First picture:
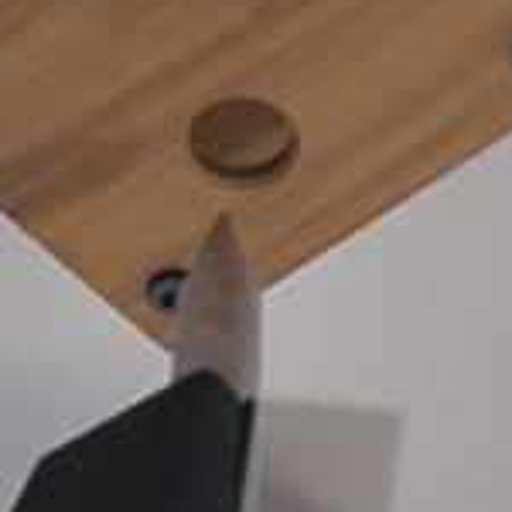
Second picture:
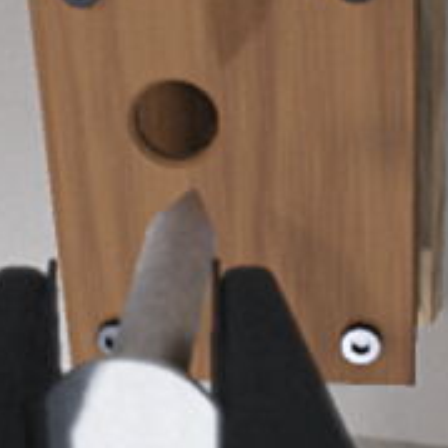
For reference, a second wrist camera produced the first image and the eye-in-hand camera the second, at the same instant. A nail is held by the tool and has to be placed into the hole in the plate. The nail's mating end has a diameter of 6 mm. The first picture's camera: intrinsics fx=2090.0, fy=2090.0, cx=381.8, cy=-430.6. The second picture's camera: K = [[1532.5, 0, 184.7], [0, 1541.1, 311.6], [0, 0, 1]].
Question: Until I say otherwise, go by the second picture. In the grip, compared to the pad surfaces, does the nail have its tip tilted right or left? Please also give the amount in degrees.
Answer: right, 7°
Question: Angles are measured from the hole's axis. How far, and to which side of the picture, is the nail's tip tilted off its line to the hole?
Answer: 2° to the left
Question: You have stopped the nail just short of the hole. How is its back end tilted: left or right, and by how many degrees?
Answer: Right, 2°
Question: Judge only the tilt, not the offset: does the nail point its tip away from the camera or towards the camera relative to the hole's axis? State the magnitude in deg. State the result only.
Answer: towards, 1°
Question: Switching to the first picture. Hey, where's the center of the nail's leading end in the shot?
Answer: (223, 215)
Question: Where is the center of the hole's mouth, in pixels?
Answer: (240, 143)
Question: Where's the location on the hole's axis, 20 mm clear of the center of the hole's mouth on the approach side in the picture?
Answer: (232, 336)
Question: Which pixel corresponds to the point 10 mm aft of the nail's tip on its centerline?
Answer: (219, 314)
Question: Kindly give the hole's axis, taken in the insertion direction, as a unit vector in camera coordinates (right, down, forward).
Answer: [-0.03, -0.43, 0.90]
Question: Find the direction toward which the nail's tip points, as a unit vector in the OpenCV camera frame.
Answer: [-0.04, -0.39, 0.92]
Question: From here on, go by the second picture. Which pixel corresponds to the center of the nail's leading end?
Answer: (193, 192)
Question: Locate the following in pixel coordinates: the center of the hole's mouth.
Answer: (175, 123)
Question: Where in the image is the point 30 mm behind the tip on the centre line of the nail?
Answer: (147, 373)
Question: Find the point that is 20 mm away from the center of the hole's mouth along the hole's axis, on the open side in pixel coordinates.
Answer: (139, 210)
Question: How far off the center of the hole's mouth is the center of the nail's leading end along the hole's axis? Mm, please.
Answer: 12 mm
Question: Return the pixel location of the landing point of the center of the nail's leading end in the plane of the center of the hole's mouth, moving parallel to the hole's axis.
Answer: (212, 140)
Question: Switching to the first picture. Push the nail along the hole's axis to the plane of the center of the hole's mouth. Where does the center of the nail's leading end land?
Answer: (228, 105)
